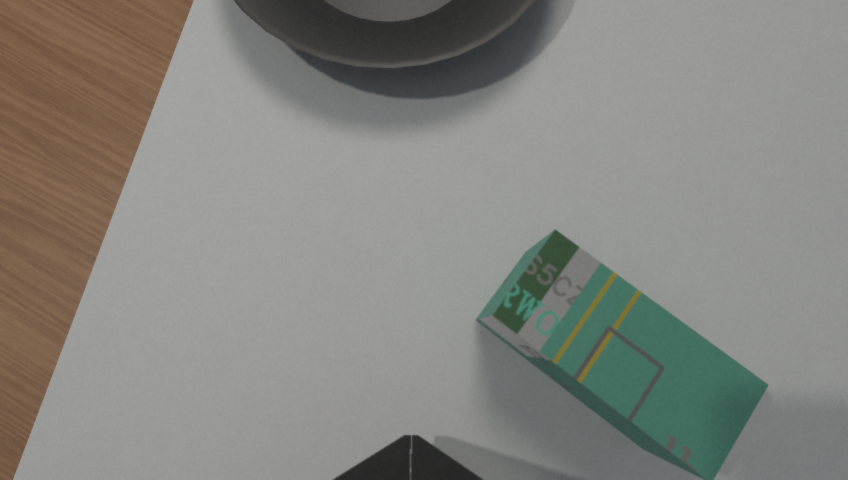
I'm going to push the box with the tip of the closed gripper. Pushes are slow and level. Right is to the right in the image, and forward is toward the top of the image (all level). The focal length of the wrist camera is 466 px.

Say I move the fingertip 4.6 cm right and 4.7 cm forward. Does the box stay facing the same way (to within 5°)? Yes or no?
No
